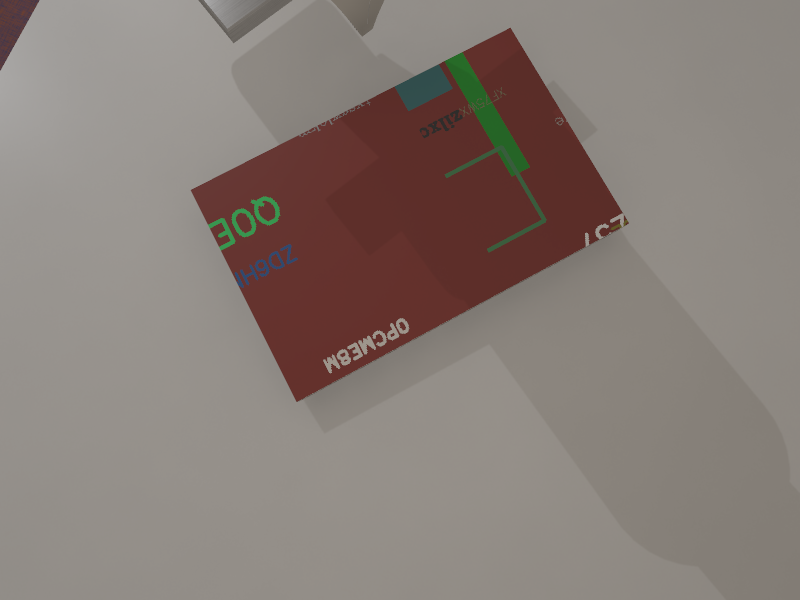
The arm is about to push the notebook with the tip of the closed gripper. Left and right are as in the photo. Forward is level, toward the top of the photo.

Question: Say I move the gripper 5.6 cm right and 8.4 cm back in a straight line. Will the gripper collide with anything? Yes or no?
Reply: Yes
